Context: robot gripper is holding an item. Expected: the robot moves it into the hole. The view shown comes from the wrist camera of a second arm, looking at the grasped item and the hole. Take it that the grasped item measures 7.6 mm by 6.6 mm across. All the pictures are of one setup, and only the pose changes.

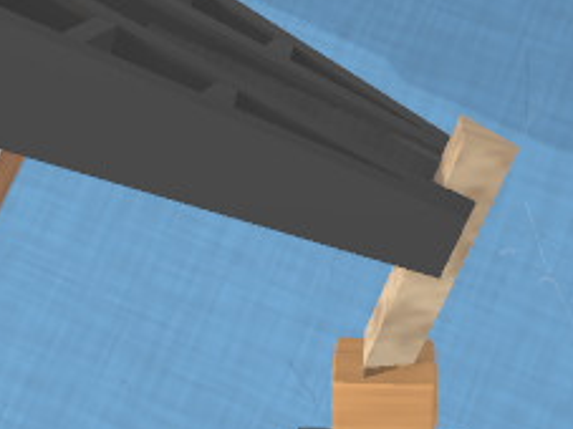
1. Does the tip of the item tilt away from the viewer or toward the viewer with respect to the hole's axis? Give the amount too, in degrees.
Away, 8 degrees
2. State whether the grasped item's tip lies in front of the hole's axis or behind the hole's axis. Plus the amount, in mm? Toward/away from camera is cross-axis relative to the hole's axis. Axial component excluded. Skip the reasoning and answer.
In front, 1.9 mm
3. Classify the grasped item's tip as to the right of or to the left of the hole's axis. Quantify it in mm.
Left, 0.5 mm
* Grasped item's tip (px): (380, 353)
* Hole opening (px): (384, 360)

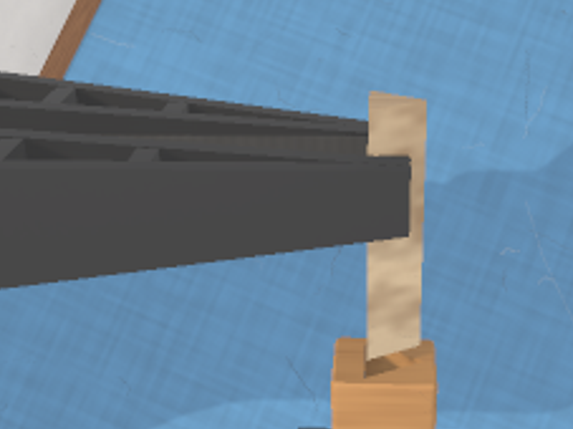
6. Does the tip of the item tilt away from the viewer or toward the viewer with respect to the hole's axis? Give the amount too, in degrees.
0 degrees
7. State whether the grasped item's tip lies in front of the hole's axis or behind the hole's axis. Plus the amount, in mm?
Behind, 0.3 mm
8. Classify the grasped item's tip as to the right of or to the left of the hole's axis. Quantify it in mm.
0.0 mm
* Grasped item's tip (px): (384, 344)
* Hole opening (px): (384, 360)

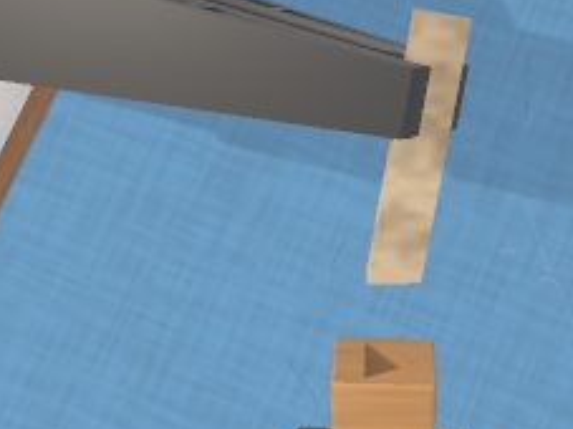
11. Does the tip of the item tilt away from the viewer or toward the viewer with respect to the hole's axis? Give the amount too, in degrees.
Toward, 9 degrees
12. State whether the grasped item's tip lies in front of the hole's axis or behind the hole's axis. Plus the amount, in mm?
0.0 mm
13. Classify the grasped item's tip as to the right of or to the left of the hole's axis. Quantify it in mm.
0.0 mm
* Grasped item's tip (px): (385, 277)
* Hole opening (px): (384, 360)

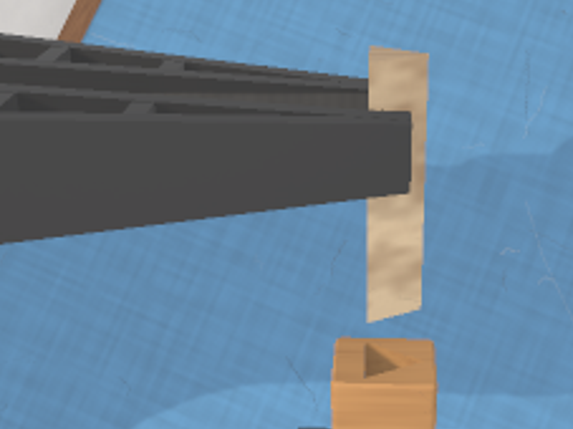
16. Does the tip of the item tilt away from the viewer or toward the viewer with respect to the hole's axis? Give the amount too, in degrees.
0 degrees
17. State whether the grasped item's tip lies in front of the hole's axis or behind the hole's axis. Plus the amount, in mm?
0.0 mm
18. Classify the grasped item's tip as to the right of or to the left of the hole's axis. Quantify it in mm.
0.0 mm
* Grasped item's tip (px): (385, 308)
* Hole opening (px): (384, 360)

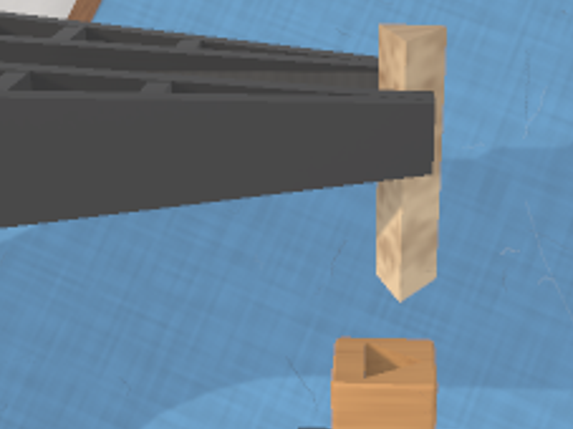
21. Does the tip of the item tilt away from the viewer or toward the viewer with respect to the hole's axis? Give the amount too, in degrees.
Away, 3 degrees
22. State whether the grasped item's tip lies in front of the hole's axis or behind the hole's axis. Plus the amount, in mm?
Behind, 1.2 mm
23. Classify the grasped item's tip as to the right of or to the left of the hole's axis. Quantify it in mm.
Right, 2.2 mm
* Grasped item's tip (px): (403, 284)
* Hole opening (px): (384, 360)

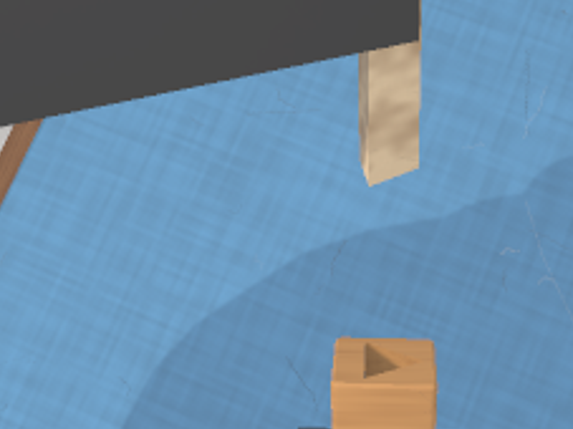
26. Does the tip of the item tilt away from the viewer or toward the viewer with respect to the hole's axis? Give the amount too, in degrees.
Away, 5 degrees
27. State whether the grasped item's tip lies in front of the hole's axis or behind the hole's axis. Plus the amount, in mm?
Behind, 2.8 mm
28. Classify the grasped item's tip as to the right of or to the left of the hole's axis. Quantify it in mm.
Left, 0.6 mm
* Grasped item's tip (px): (382, 170)
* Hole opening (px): (384, 360)

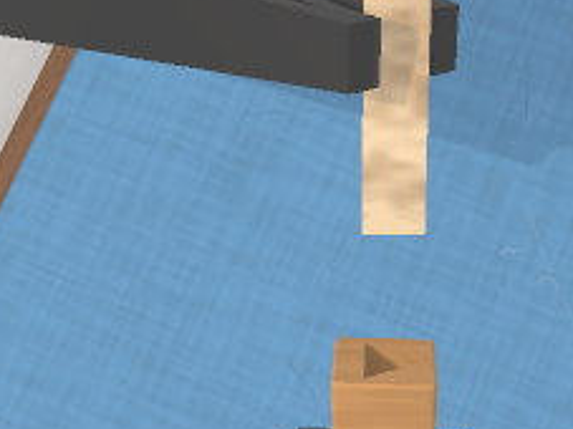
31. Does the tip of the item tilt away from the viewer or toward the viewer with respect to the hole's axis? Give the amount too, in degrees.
Toward, 7 degrees
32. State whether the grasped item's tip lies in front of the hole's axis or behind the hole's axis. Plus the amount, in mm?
Behind, 3.9 mm
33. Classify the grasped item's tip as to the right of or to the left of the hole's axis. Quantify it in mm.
Right, 0.7 mm
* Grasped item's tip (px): (392, 228)
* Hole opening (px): (384, 360)

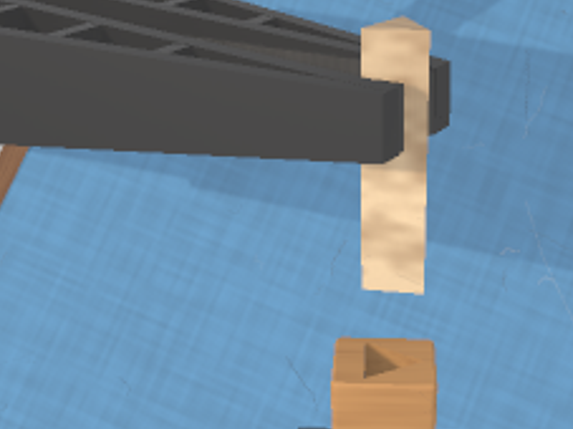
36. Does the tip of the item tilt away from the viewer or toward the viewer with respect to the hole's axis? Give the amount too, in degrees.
0 degrees
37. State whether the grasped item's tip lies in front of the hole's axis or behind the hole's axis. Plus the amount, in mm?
Behind, 0.9 mm
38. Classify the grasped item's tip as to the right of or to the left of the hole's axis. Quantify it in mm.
Right, 1.2 mm
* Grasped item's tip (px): (395, 283)
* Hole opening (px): (384, 360)
